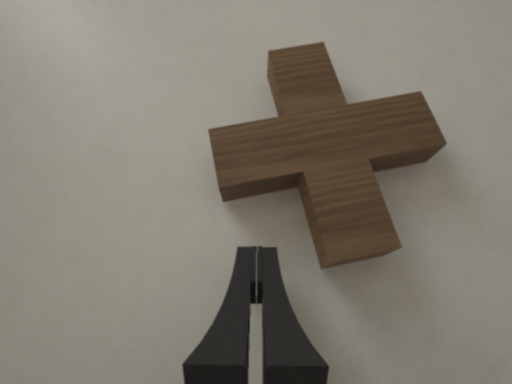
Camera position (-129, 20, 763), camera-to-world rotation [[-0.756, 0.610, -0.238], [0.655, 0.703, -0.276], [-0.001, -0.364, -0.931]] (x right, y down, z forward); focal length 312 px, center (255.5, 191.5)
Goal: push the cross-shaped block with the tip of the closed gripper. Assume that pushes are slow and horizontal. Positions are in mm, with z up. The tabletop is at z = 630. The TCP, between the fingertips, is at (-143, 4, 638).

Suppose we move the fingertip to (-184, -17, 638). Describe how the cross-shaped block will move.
It slides, and turns clockwise by about 10° (seen from above).

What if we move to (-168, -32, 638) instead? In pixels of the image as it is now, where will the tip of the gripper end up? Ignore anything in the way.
(246, 158)

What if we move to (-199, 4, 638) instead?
(353, 172)
